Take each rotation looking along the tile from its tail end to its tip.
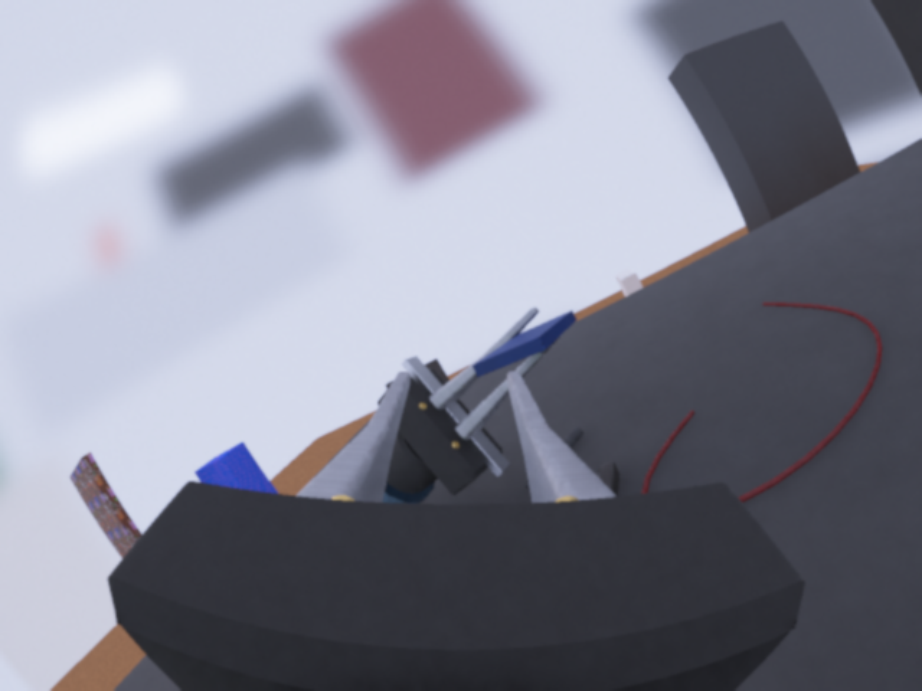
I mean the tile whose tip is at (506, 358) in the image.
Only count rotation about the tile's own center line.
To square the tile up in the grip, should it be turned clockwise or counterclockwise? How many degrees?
clockwise, 21 degrees
